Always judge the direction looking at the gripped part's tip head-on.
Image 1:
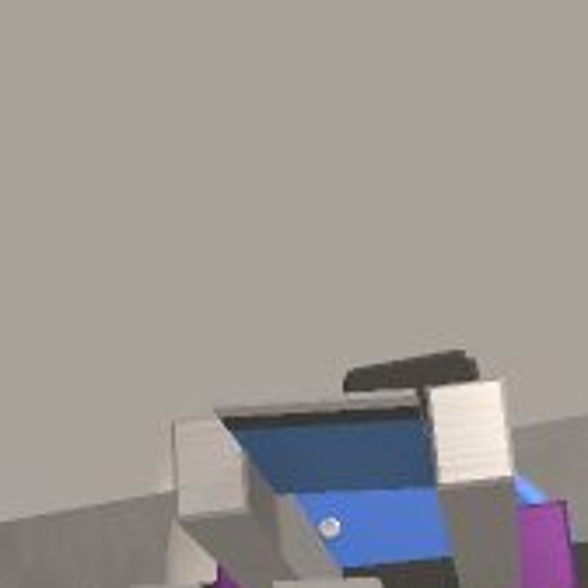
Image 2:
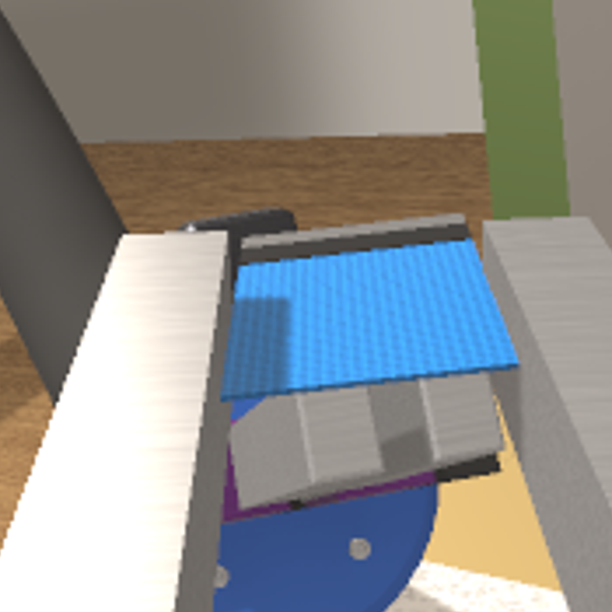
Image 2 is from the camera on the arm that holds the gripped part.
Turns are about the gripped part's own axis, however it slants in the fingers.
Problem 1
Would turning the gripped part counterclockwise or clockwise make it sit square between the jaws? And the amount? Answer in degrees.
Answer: counterclockwise, 4.6 degrees
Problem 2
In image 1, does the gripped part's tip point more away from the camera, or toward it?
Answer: toward
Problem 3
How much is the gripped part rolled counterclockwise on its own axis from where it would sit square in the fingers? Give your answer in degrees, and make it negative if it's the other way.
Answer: -4.6
